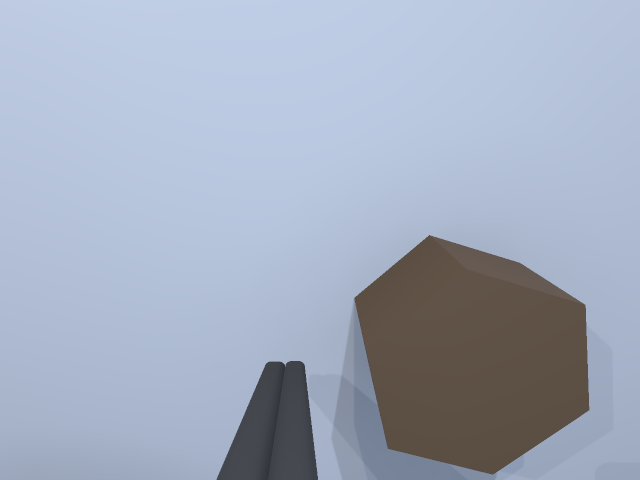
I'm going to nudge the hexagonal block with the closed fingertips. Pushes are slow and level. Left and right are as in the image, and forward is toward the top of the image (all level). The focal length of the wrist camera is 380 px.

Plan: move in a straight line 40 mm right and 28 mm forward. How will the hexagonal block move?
It slides, and turns clockwise by about 35° (seen from above).

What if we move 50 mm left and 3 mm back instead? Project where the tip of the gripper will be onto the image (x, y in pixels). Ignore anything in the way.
[123, 380]

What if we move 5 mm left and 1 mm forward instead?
[268, 367]

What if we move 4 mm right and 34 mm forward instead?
[297, 268]

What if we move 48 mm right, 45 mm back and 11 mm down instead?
[421, 457]
